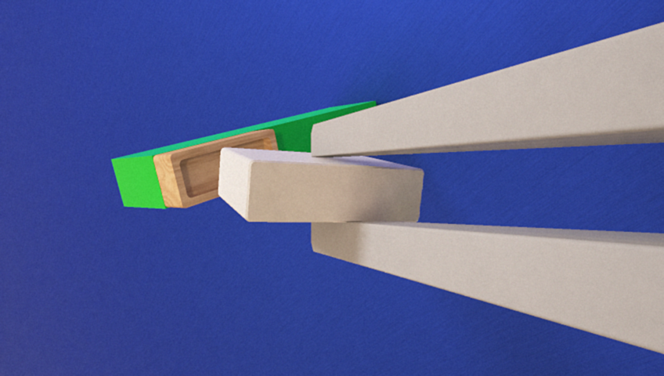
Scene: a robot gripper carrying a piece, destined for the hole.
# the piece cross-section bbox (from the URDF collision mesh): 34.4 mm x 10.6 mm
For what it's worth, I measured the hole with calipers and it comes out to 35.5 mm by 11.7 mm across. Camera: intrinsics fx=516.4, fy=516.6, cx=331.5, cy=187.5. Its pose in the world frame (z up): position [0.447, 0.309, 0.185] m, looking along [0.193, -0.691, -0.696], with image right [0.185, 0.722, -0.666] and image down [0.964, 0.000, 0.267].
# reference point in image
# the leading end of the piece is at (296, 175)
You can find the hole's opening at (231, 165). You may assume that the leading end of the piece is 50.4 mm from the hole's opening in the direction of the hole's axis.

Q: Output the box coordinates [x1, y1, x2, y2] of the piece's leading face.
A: [217, 147, 366, 200]

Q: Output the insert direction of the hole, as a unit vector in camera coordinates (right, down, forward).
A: [-0.72, 0.00, 0.69]

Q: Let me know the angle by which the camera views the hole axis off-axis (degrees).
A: 35.3°

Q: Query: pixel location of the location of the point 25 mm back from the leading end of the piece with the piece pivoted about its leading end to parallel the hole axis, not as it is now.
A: (384, 173)

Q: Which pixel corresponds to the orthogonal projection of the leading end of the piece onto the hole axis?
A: (350, 159)

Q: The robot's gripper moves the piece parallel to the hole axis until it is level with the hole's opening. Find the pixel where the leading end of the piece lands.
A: (179, 178)

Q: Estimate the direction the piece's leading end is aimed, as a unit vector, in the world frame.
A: [-0.04, -0.91, -0.42]

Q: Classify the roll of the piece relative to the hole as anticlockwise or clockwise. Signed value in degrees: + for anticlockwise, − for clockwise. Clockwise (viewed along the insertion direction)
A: -15.5

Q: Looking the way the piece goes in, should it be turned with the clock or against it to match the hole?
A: Against it

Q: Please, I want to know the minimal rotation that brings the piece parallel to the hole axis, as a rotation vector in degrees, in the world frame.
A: [-25, 0, 3]

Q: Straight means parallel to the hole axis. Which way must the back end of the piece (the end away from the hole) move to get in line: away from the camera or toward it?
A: Away from the camera

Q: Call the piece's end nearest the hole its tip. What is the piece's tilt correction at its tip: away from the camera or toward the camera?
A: The tip needs 23.8° toward the camera.

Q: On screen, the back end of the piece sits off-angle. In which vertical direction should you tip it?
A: Up

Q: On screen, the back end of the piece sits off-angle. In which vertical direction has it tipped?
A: Down

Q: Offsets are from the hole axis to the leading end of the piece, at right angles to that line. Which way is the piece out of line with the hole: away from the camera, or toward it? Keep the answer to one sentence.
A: It is out of line toward the camera.

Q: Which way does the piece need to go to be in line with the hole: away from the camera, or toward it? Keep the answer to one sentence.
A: It needs to go away from the camera.
